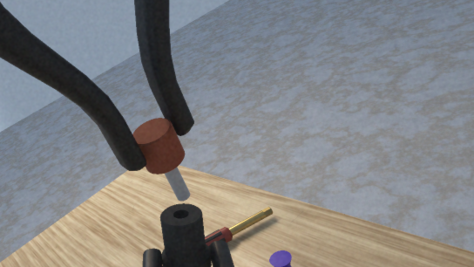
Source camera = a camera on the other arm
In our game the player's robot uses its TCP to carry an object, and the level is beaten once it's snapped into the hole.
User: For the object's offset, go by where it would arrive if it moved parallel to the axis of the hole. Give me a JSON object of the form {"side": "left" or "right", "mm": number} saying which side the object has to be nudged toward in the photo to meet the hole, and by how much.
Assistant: {"side": "left", "mm": 1.9}

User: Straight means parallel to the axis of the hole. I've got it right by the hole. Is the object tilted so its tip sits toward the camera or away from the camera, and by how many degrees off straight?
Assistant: Tip away from the camera, 12°

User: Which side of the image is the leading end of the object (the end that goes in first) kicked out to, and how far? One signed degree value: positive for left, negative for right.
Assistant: -16°
